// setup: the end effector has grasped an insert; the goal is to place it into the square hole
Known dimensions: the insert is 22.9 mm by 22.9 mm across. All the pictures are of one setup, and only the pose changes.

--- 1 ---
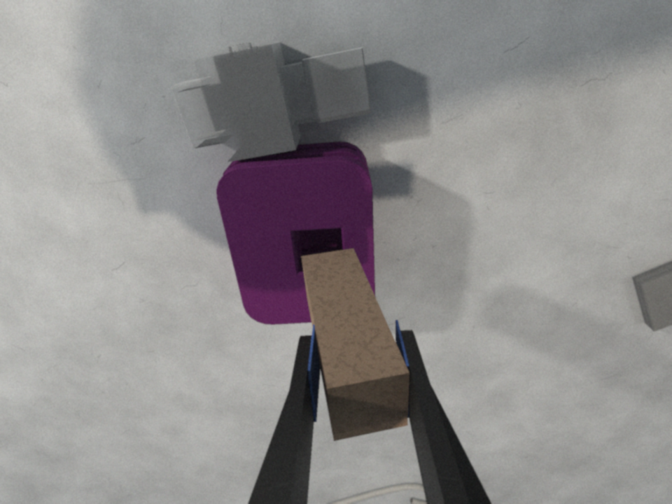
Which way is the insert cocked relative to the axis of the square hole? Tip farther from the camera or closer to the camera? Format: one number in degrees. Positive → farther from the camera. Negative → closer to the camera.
+1
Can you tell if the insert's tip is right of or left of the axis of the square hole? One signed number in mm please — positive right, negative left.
+6
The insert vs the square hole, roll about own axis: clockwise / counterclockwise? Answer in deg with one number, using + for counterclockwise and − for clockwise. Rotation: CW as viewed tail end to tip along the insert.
0
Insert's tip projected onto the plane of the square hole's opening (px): (330, 249)

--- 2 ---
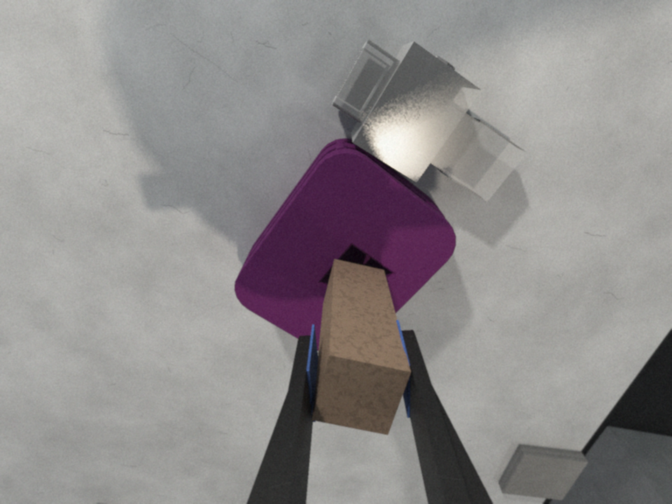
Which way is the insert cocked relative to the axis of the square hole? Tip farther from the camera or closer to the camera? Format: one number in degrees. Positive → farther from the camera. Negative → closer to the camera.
+6
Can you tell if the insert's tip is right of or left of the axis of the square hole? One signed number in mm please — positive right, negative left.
-2
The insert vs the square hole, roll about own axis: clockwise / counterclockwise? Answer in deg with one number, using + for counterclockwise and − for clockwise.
+24
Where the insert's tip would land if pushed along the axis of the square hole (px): (352, 283)

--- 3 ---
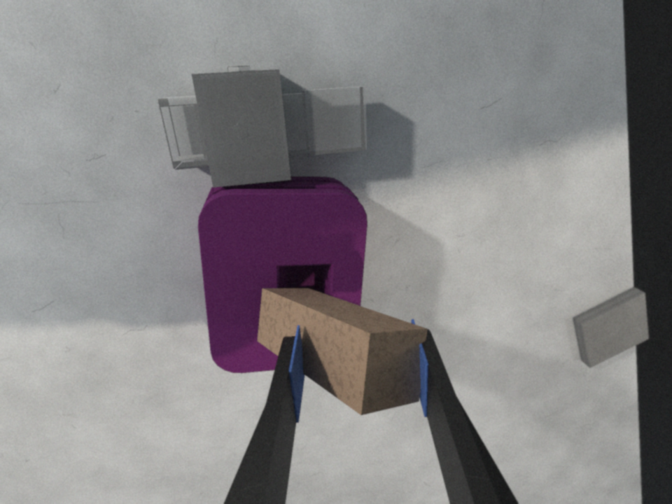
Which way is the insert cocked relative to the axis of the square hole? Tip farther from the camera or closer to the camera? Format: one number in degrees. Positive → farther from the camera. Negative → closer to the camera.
+13
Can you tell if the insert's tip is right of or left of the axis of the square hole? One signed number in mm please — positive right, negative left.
-11
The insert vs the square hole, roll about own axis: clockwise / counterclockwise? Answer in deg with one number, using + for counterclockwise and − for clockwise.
-11
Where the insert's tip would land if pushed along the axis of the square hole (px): (282, 303)

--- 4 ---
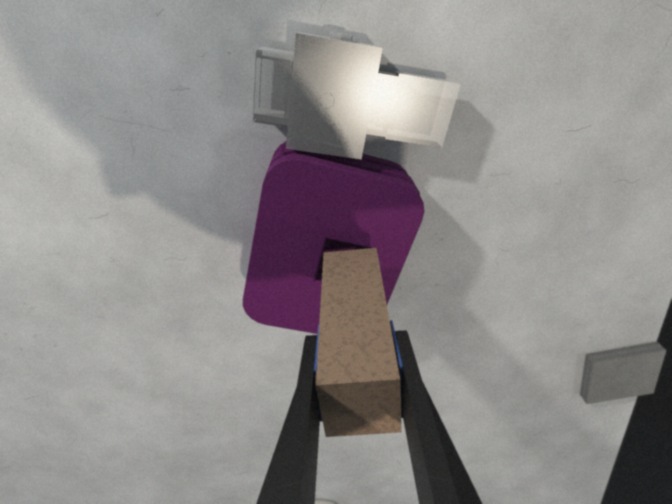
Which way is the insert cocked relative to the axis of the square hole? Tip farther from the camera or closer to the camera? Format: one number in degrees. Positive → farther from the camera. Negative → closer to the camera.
+1
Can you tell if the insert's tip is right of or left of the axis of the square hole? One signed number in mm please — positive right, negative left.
+3
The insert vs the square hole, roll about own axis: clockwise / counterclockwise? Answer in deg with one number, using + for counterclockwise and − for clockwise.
+21
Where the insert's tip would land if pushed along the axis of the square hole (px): (350, 259)
